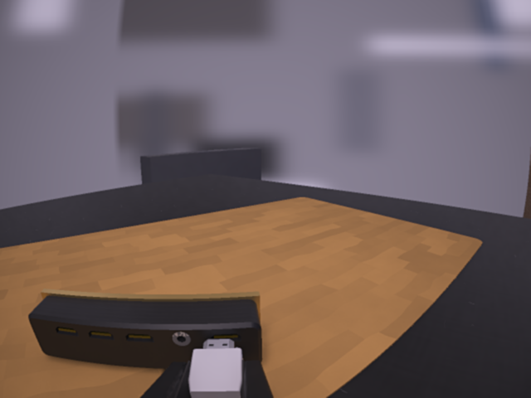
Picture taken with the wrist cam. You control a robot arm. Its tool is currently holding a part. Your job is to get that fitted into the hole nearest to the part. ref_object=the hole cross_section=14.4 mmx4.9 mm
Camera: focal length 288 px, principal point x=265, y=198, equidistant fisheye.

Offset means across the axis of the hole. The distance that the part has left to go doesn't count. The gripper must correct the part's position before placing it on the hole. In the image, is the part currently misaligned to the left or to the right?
To the left

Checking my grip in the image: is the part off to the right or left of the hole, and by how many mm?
Left, 3.2 mm

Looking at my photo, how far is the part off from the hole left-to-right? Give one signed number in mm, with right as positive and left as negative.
-3.2 mm

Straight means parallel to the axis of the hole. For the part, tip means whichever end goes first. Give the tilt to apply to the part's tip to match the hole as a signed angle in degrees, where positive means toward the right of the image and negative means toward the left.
-2°

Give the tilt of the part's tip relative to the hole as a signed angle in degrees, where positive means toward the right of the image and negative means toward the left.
+2°

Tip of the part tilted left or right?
Right
